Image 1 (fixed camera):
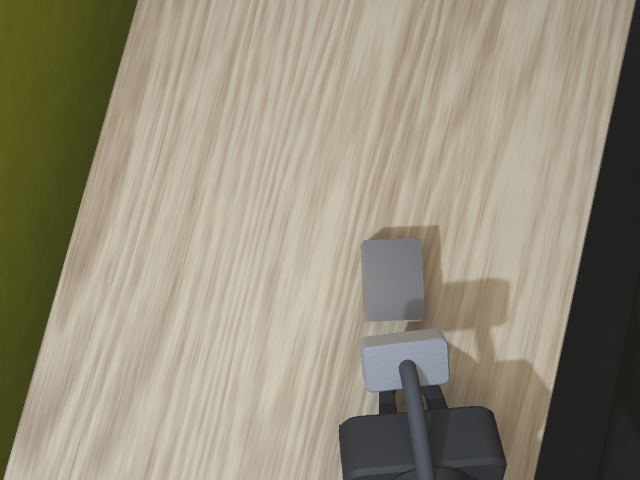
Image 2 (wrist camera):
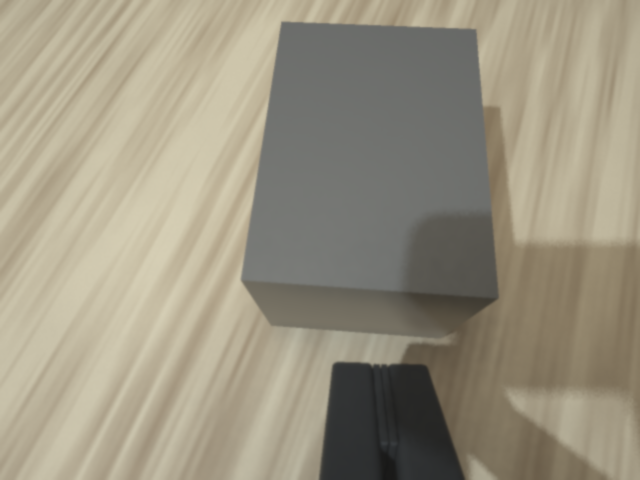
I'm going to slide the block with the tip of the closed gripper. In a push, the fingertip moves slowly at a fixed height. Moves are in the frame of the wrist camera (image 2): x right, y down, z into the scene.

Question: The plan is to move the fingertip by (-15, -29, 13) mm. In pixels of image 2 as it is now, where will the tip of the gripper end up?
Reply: (308, 249)

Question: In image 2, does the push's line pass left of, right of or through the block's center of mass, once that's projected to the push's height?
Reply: Left of it

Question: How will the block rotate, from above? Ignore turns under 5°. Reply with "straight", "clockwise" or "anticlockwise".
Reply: clockwise

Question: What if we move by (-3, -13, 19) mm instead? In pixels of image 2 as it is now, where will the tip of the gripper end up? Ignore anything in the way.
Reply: (355, 310)

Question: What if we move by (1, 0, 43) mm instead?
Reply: (360, 339)

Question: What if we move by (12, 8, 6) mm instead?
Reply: (425, 413)

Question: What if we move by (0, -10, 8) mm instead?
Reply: (372, 331)

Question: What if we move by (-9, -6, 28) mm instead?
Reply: (330, 331)

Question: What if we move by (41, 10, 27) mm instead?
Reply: (511, 391)
